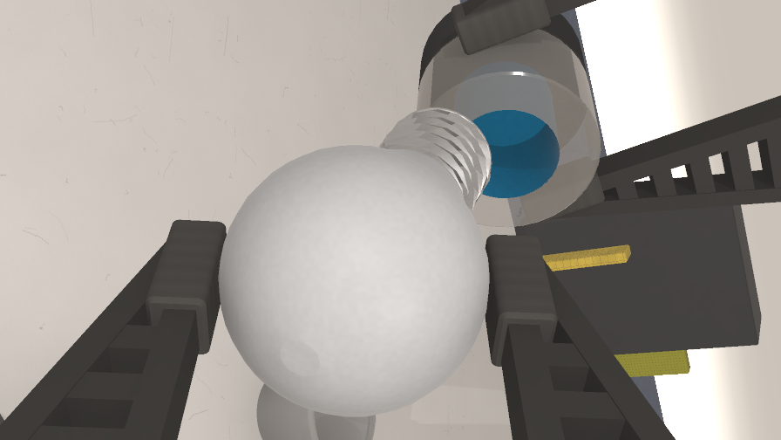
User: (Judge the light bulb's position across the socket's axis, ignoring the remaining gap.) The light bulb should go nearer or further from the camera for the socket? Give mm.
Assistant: Further, 10.0 mm.
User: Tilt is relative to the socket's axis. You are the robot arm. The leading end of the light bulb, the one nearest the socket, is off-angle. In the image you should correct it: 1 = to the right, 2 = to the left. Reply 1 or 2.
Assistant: 2
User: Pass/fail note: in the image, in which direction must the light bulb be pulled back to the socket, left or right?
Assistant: Right
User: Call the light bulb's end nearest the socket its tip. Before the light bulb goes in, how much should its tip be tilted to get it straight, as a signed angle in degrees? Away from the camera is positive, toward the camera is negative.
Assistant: -10°
